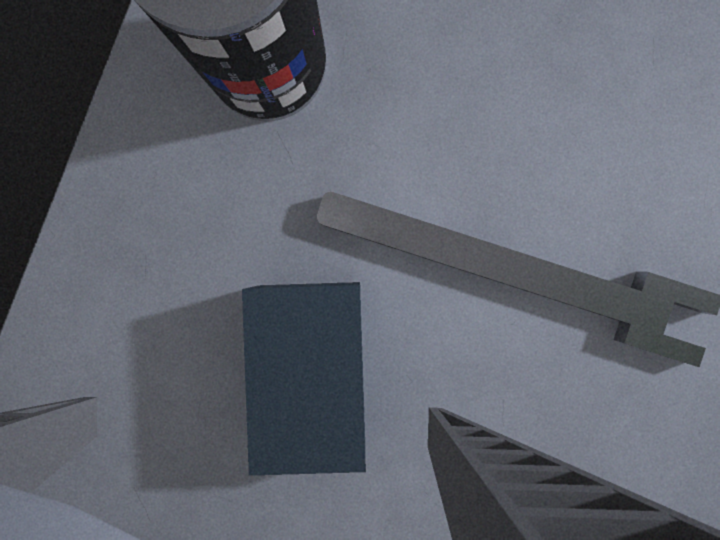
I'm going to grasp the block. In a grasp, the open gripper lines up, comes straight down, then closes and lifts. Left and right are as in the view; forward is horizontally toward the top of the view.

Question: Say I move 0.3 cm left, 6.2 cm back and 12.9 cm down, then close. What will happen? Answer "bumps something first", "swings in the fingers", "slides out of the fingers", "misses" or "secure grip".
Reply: secure grip
